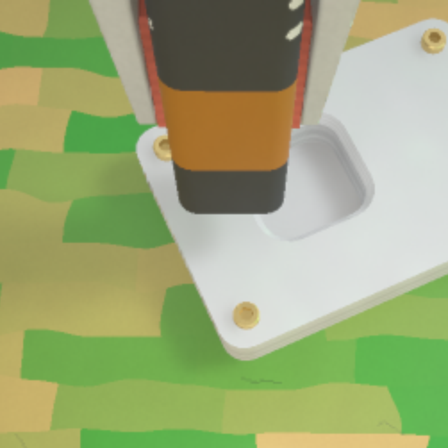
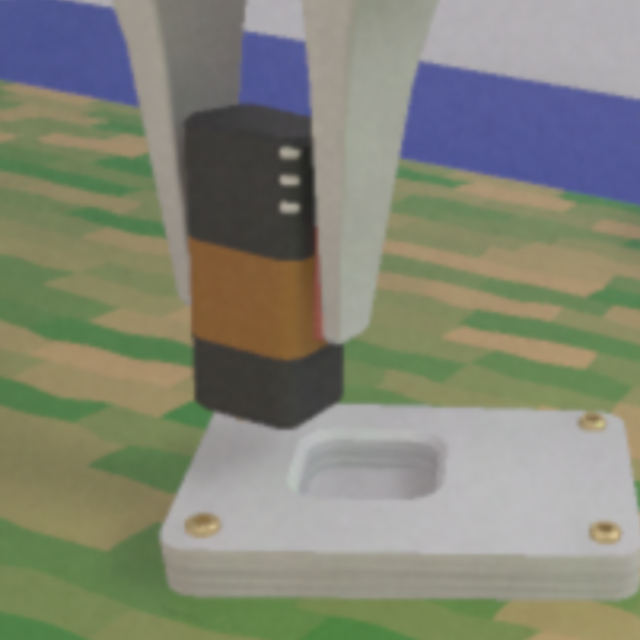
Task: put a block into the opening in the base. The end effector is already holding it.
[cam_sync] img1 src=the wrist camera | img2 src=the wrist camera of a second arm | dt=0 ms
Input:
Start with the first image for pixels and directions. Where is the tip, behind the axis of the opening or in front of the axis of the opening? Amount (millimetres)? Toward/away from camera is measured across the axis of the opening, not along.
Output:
in front, 6.1 mm

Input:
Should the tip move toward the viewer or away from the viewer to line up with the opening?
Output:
away

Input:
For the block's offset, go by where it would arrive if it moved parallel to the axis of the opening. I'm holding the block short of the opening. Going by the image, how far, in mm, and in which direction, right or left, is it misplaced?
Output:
12.5 mm, left

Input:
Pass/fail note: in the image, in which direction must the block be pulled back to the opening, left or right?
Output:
Right

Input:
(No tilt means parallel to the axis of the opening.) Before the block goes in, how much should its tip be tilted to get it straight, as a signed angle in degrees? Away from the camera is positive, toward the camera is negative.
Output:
+5°

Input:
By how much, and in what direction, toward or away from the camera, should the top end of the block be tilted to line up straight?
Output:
5° toward the camera

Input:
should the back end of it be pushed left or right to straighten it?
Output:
left

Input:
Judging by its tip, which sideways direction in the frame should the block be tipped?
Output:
Right

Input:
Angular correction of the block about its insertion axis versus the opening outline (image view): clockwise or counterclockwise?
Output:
counterclockwise
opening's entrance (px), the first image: (302, 175)
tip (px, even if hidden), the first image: (230, 173)
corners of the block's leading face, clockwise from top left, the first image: (184, 134), (274, 135), (279, 212), (184, 213)
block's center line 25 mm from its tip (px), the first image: (226, 34)
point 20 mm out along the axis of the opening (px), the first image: (308, 94)
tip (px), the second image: (270, 403)
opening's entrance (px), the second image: (369, 462)
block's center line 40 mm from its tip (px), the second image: (269, 123)
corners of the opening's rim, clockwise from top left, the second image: (310, 431), (439, 434), (433, 496), (292, 493)
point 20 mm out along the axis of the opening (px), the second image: (362, 341)
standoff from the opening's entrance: 9.8 mm
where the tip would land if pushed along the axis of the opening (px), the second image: (277, 461)
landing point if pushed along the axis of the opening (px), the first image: (234, 205)

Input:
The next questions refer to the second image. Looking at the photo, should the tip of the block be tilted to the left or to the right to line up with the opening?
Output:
To the right.

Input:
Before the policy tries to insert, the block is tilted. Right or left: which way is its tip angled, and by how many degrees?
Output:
Left, 5 degrees

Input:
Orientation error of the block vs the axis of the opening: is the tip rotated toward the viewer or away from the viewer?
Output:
toward
